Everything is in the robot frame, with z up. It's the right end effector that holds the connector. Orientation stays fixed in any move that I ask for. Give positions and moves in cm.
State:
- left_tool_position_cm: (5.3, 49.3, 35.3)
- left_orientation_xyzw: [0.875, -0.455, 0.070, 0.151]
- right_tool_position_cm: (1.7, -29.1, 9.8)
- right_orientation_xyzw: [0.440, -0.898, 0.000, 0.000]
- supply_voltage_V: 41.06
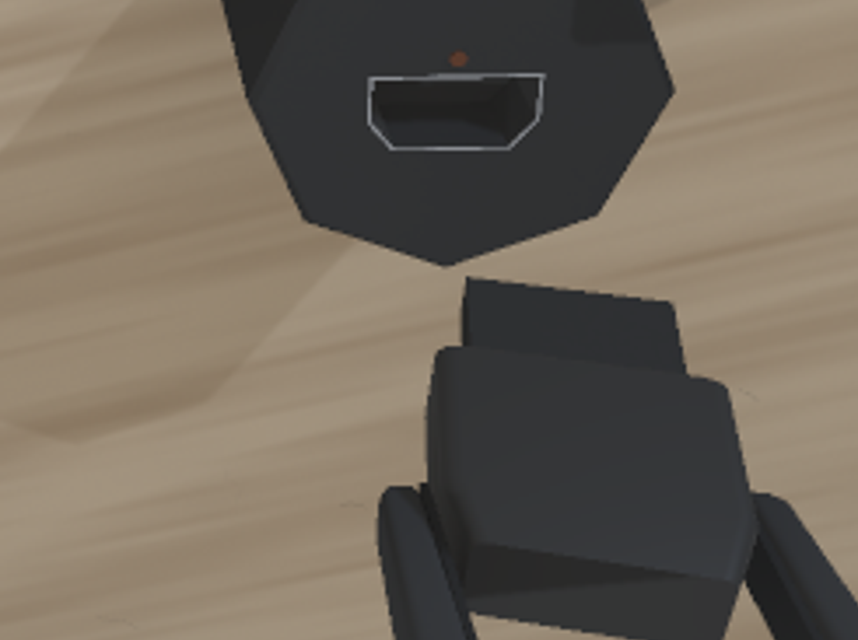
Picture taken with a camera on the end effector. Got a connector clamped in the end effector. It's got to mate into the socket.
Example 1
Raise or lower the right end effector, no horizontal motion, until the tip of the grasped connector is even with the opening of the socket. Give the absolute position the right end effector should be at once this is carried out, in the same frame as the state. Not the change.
(1.7, -29.1, 5.7)
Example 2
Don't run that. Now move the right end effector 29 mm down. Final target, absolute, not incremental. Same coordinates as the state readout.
(1.7, -29.1, 6.9)
